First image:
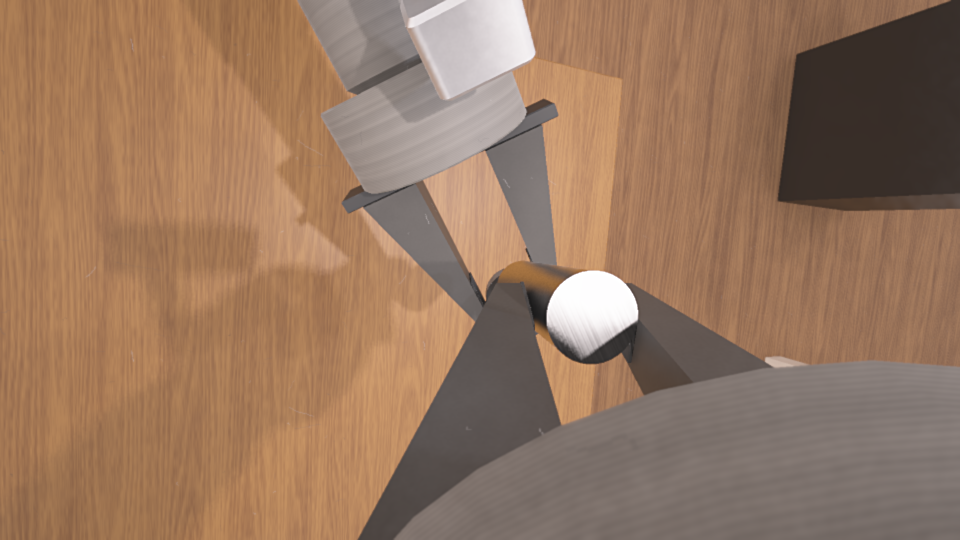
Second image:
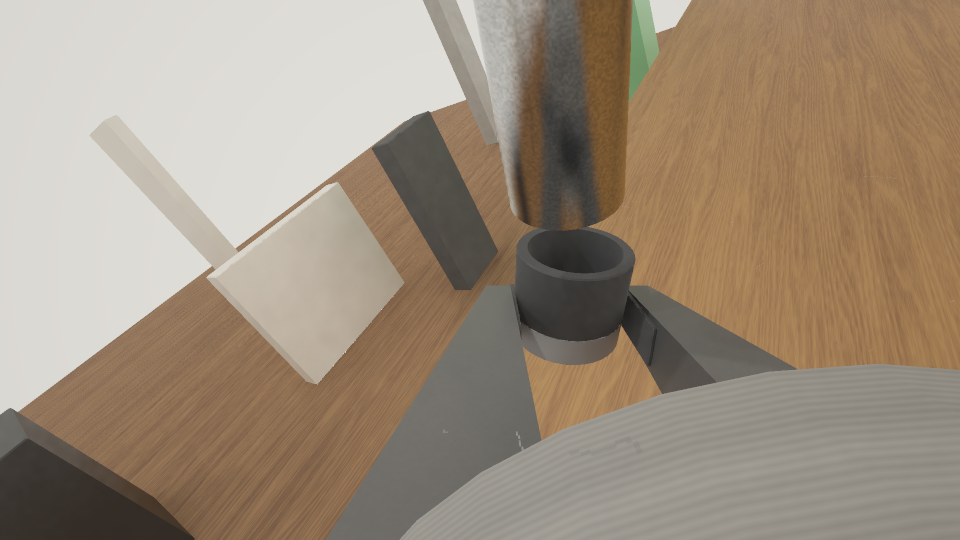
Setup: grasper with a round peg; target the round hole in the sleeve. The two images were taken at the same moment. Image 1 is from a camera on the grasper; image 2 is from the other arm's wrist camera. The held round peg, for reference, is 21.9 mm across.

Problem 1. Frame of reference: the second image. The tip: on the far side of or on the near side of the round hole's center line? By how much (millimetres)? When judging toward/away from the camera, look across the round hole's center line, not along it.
23.1 mm to the near side
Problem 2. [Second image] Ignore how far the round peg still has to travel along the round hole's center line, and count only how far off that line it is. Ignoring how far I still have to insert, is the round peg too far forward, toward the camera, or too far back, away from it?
It's too far forward.
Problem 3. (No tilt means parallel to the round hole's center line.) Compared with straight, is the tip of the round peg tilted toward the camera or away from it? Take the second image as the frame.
The tip is tilted 14.5° away from the camera.
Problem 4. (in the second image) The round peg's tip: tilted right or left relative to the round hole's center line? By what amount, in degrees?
8.2 degrees right
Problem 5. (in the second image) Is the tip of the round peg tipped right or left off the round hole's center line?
right
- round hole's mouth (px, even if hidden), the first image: (518, 313)
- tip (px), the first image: (522, 286)
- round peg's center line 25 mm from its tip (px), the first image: (536, 292)
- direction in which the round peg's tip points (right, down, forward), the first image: [-0.10, -0.05, 0.99]
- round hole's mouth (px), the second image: (574, 248)
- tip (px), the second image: (565, 194)
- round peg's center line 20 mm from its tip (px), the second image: (558, 92)
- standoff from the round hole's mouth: 23.5 mm
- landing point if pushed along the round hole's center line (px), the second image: (554, 294)
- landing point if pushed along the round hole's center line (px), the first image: (517, 268)
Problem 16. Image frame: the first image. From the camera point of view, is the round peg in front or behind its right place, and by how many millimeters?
In front, 22.8 mm
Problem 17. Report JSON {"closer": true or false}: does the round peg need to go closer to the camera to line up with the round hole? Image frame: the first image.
{"closer": false}
